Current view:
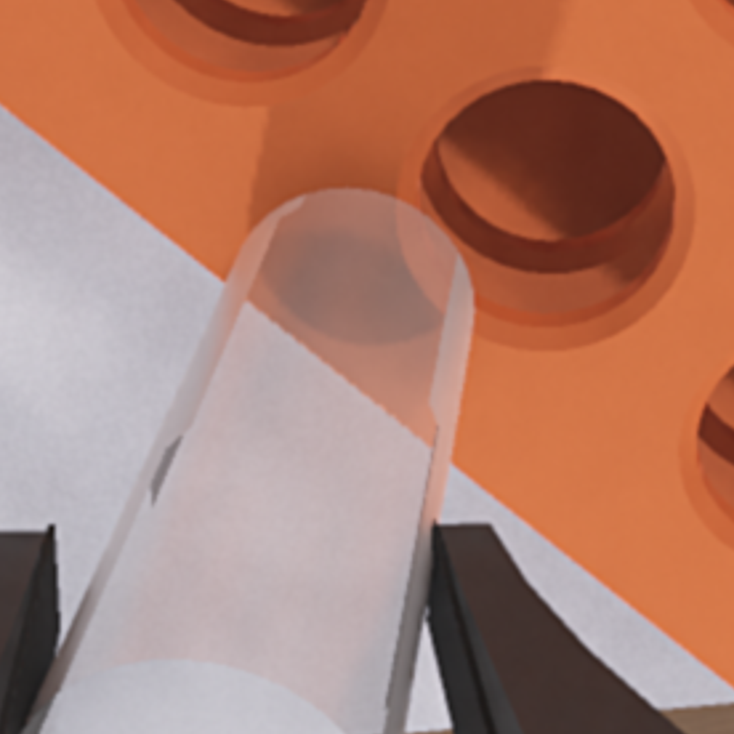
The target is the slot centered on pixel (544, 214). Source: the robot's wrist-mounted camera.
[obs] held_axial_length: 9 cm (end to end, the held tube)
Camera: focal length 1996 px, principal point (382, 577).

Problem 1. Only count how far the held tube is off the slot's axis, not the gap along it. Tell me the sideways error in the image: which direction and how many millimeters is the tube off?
Left, 17.8 mm
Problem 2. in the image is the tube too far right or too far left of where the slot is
too far left
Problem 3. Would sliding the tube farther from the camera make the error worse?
Yes
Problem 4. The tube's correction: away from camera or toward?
Toward the camera.
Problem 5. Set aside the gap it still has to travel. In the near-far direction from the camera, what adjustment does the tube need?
Move it nearer the camera.
